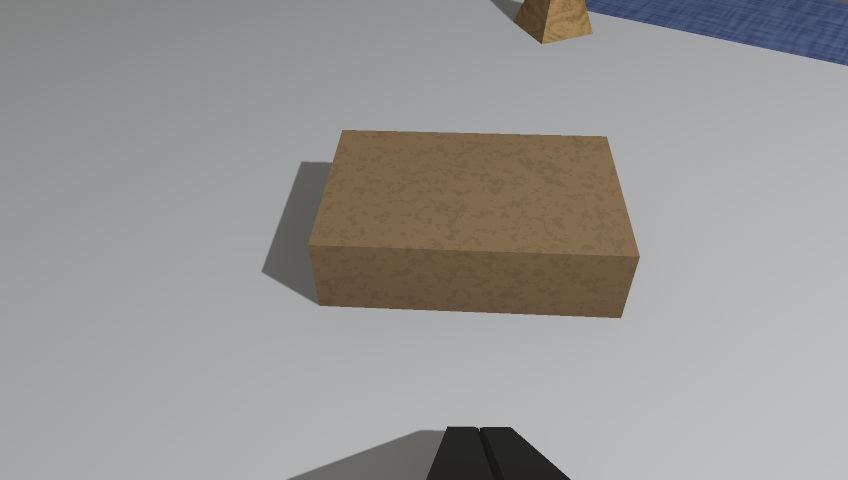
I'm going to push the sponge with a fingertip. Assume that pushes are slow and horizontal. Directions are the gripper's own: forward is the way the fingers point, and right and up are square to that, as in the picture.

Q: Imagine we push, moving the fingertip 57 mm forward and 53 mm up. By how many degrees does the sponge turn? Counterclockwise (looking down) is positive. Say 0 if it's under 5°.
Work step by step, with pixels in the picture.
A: The push goes from (478, 440) to (469, 236).
In the picture, it goes mostly up.
The center of mass is at (470, 216). Projected to the push's height, it's at (469, 232).
The push's line passes through the center of mass.
Pushing up, through the center of mass, slides it with almost no turn.
Answer: 0

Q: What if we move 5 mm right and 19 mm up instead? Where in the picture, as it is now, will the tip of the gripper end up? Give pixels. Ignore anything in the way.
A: (500, 366)

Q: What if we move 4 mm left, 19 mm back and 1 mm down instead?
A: (464, 471)
